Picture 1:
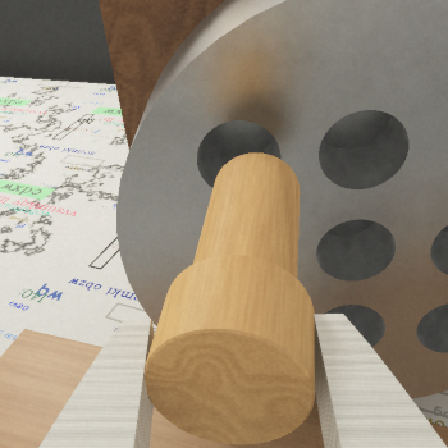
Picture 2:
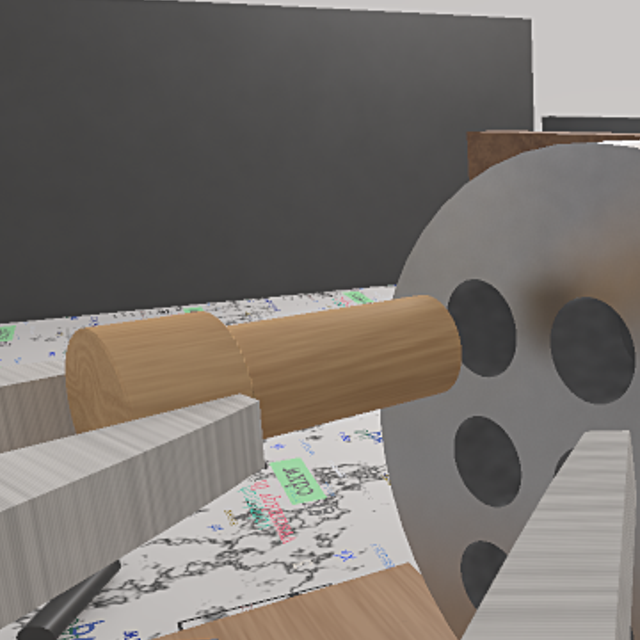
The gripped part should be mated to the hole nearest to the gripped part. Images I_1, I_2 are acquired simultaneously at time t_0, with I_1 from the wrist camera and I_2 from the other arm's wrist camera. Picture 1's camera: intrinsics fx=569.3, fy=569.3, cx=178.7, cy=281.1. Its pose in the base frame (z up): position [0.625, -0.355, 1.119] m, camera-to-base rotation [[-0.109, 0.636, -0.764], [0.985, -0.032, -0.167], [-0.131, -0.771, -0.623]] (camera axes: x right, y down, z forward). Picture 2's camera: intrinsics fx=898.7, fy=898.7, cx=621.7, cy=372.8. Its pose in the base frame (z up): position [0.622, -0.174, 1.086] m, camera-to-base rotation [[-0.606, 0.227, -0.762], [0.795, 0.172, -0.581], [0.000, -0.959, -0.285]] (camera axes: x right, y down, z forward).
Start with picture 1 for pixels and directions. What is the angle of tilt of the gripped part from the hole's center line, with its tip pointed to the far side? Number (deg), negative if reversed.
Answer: 1
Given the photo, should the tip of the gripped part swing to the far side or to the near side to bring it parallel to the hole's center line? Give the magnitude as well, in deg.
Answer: Near side, 1 degree
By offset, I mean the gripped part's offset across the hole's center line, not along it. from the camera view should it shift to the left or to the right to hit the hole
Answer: to the left
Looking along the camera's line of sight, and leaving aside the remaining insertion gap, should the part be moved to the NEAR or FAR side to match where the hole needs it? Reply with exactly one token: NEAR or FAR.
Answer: FAR
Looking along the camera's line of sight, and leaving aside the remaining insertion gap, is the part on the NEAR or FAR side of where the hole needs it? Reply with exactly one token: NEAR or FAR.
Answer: NEAR
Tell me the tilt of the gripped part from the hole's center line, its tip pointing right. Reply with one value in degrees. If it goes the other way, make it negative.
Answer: 4
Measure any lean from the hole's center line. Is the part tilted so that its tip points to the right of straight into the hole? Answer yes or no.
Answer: yes
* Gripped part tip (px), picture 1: (256, 192)
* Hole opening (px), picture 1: (238, 160)
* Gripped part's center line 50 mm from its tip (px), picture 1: (241, 290)
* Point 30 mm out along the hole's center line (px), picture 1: (235, 204)
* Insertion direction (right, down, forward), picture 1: [0.11, -0.64, 0.76]
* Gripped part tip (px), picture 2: (429, 344)
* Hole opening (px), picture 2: (480, 328)
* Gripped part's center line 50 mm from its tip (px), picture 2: (255, 381)
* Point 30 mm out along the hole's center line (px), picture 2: (401, 349)
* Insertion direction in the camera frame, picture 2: [0.61, -0.23, 0.76]
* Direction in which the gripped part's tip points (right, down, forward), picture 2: [0.66, -0.19, 0.73]
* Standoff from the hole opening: 25.4 mm
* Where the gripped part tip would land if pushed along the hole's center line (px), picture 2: (495, 327)
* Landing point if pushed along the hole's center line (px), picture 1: (256, 155)
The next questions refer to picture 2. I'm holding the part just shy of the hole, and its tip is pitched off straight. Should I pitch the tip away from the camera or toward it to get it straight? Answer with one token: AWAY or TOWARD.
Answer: AWAY
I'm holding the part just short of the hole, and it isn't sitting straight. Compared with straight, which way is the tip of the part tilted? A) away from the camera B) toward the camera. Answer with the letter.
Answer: B
